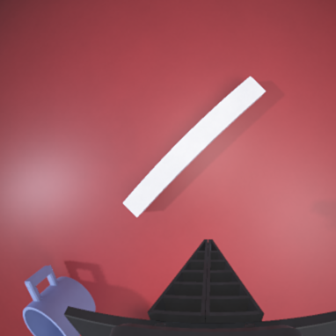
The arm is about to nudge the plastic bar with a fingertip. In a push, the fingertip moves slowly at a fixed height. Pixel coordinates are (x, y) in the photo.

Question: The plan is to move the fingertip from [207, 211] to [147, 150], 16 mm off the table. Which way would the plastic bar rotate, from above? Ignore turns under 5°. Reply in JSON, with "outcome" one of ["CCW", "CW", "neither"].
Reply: {"outcome": "CW"}
